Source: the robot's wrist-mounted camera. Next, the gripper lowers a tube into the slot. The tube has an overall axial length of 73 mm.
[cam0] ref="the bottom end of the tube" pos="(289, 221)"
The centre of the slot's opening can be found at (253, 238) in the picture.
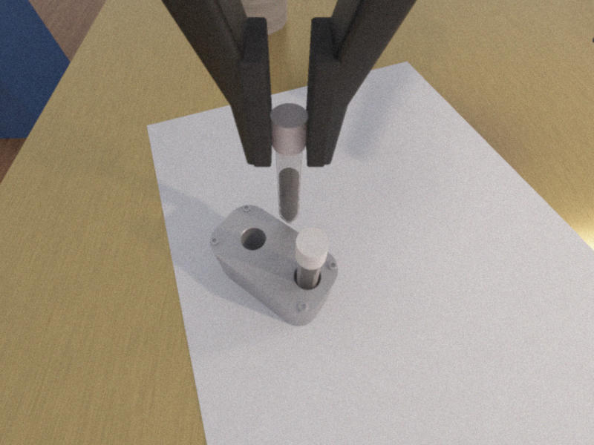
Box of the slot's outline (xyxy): [240, 227, 265, 249]
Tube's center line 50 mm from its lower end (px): (289, 160)
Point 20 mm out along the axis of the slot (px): (248, 220)
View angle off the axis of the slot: 27°
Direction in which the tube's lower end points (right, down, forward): [0.00, 0.51, 0.86]
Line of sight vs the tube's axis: 30°
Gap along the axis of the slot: 1.2 mm
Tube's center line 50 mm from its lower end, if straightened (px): (288, 161)
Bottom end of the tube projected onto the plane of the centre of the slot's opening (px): (289, 222)
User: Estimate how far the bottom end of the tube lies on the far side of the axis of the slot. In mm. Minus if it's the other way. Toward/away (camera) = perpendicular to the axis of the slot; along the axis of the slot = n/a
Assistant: 7.2
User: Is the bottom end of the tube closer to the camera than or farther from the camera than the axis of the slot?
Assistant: Farther
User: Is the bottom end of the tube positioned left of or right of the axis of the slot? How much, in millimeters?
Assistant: Right, 20.8 mm
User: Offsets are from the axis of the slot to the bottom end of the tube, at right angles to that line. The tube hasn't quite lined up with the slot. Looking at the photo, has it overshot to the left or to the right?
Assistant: It has overshot to the right.
